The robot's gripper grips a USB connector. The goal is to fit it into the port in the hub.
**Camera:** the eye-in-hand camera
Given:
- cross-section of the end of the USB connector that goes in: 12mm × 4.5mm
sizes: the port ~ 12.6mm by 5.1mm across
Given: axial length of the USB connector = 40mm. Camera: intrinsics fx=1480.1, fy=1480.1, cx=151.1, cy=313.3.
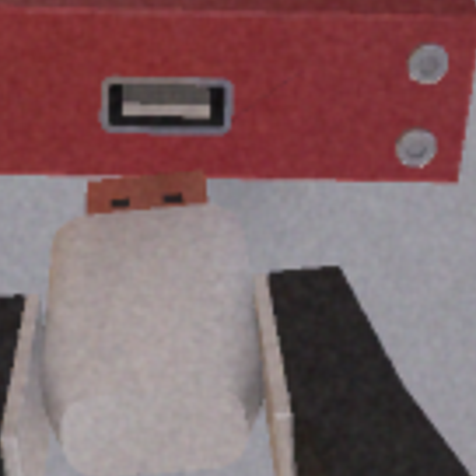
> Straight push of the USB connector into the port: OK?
Not yet. Roll the USB connector 7.1° clockwise, as seen from its tail end. Move the USB connector 2.3 mm right and 4.0 mm closer to the camera. Then slide it straight in.

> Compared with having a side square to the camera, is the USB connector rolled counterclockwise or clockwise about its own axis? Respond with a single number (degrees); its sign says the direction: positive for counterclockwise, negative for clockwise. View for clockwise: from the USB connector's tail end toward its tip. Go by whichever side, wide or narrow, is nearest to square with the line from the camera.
4.4
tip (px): [147, 193]
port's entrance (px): [166, 105]
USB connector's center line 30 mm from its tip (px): [152, 361]
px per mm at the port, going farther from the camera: 8.5

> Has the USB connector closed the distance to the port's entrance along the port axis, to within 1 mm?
no
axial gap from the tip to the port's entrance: 12.4 mm
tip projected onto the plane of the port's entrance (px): [146, 139]
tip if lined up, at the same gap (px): [169, 157]
